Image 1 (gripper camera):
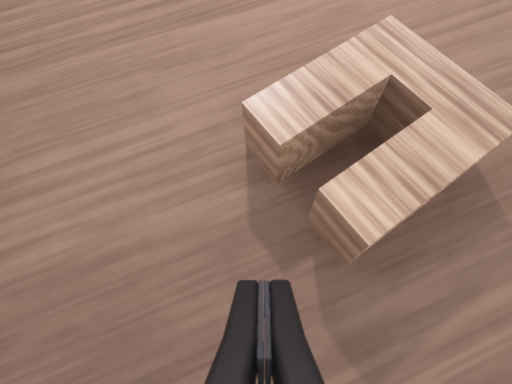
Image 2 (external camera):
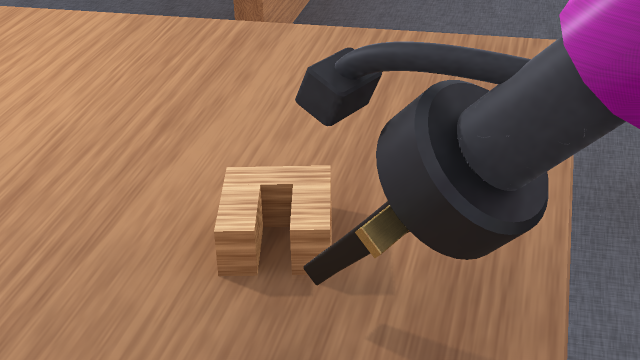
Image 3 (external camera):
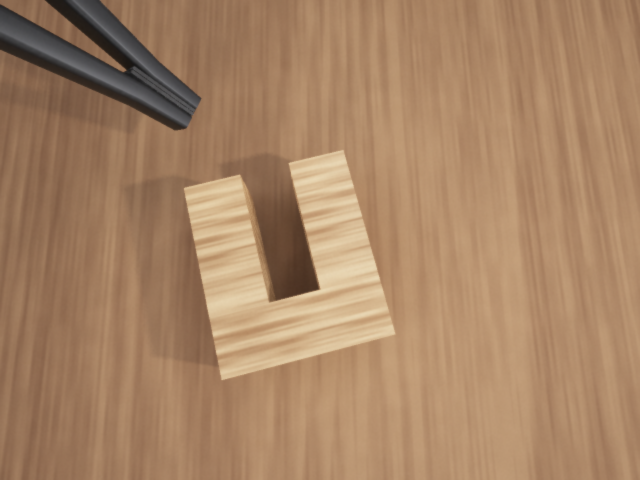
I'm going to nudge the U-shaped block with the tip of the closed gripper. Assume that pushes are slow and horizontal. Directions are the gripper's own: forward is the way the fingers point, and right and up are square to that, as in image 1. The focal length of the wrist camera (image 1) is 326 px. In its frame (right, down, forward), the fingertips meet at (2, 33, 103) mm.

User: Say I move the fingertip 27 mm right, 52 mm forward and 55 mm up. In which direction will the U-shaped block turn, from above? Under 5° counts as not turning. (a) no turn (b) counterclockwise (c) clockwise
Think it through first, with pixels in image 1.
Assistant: The push goes from (263, 298) to (328, 104).
In image 1, it goes mostly up.
The center of mass is at (374, 131). Projected to the push's height, it's at (384, 113).
The push's line passes left of the center of mass.
Pushing up, left of the center of mass, turns it clockwise.
Answer: c

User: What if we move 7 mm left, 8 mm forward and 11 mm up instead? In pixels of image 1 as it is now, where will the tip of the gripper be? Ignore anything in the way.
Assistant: (241, 254)

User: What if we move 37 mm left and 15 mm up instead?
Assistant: (141, 256)
